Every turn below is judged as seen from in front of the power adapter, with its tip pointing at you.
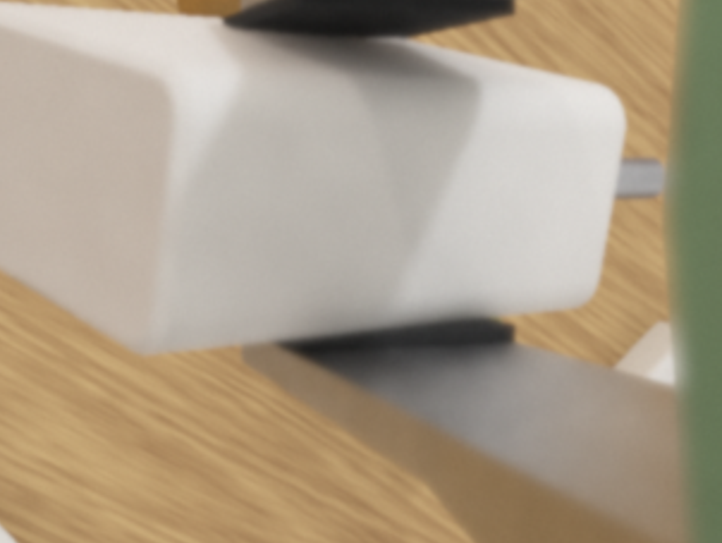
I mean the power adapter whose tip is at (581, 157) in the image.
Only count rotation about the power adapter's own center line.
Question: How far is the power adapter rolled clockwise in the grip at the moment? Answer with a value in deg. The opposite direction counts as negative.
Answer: -13
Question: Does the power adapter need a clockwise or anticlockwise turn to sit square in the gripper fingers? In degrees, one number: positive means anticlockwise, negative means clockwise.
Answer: -13
